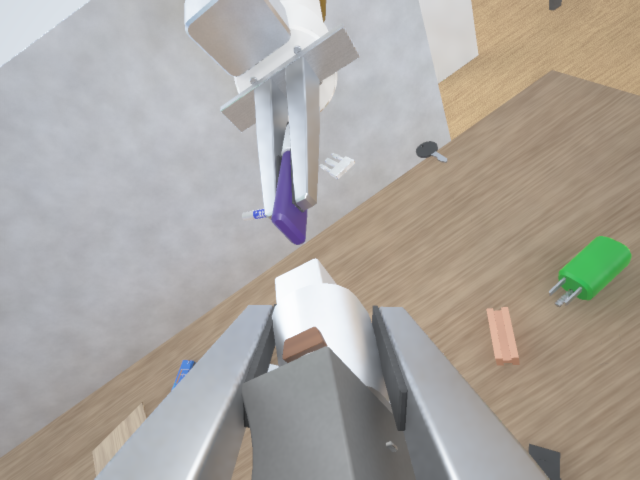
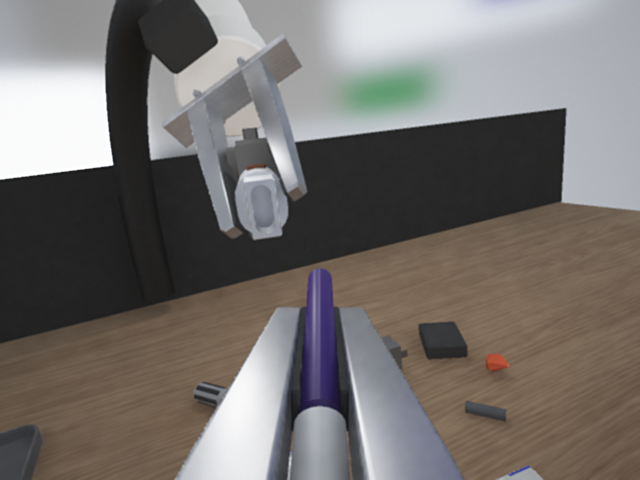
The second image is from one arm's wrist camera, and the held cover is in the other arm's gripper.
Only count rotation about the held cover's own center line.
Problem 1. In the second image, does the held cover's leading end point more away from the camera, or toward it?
toward

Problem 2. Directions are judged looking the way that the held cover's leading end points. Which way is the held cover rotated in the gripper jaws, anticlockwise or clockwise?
anticlockwise

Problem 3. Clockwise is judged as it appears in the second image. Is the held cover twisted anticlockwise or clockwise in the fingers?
clockwise
